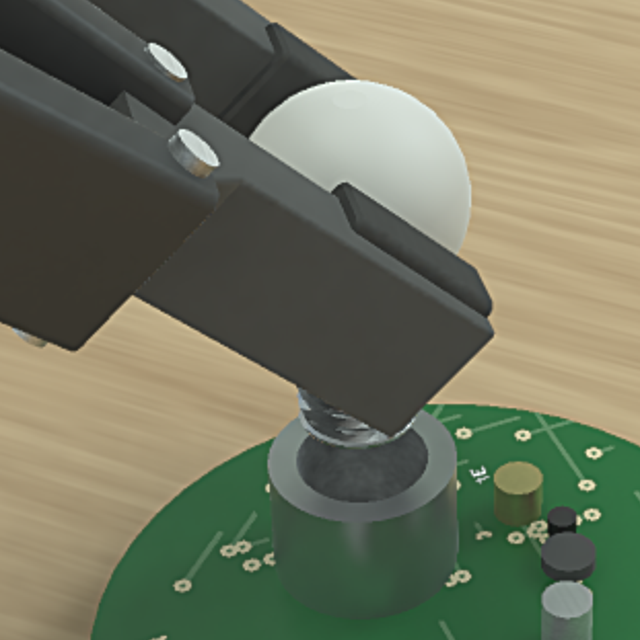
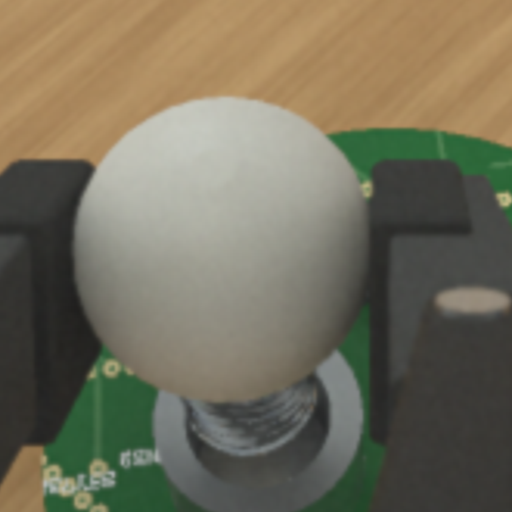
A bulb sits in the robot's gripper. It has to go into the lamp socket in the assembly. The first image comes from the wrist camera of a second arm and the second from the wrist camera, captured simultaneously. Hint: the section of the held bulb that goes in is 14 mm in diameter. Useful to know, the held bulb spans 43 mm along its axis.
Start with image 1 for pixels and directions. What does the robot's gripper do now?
It's lined up and straight, so guide it straight in.
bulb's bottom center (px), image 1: (358, 412)
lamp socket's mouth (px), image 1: (362, 457)
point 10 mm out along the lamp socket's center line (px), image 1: (360, 390)
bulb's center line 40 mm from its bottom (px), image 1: (350, 119)
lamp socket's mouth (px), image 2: (258, 416)
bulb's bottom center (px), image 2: (250, 392)
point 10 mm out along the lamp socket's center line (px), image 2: (251, 376)
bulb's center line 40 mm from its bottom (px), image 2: (214, 185)
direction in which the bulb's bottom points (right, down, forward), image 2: [0.00, 0.60, 0.80]
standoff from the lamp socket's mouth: 6.5 mm
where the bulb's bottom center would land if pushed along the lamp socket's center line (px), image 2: (254, 417)
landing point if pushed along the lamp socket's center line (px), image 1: (360, 456)
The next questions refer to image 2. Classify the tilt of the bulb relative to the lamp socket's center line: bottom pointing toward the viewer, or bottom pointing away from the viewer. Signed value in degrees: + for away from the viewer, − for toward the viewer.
-0.5
